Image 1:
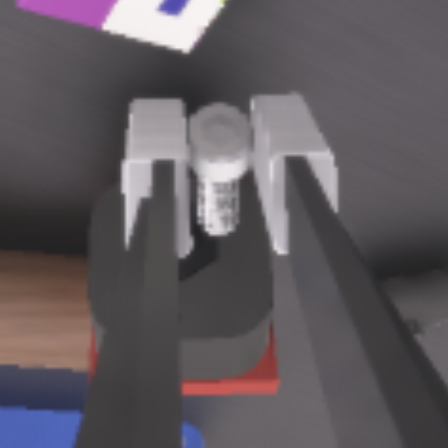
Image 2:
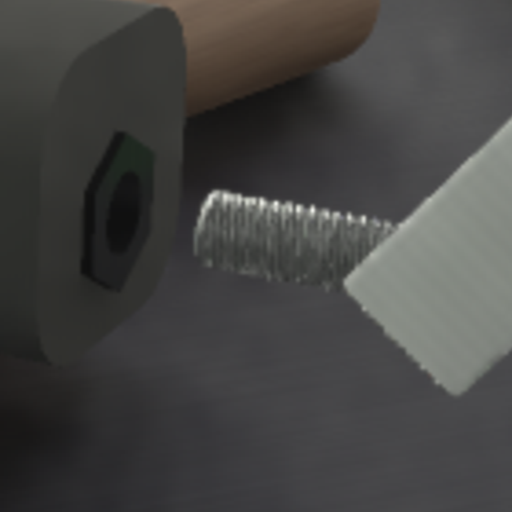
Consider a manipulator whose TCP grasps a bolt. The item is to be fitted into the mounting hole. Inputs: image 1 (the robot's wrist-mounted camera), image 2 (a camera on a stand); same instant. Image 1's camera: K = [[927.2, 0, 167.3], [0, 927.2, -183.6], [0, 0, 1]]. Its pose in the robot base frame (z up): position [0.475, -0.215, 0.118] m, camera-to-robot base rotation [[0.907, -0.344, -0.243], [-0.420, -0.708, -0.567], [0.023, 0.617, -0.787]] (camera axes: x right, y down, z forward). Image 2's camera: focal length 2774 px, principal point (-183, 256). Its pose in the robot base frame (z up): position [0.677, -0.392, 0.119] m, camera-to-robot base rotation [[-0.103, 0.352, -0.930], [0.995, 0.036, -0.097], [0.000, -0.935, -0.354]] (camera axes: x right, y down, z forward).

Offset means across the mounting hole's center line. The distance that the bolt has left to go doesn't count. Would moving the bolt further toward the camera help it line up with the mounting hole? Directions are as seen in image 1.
No
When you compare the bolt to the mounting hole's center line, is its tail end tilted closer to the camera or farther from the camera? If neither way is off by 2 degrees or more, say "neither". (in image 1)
neither
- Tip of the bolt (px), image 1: (218, 216)
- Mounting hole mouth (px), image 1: (180, 235)
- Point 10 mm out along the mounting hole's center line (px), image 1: (179, 210)
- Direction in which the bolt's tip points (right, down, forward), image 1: [0.02, 0.79, 0.62]
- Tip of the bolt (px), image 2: (208, 228)
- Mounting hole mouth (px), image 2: (124, 213)
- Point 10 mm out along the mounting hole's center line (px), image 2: (213, 229)
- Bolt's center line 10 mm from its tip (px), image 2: (303, 245)
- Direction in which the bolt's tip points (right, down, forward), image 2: [-0.87, -0.18, 0.46]
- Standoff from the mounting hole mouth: 12 mm
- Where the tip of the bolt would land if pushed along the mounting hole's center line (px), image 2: (95, 207)
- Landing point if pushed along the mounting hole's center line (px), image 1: (217, 248)
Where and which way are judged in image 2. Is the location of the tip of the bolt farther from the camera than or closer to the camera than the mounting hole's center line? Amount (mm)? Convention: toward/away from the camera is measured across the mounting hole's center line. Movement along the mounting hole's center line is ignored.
8 mm closer
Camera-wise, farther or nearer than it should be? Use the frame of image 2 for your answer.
Nearer
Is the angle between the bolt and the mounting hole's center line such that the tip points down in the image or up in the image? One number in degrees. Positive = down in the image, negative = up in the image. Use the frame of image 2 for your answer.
-0.1
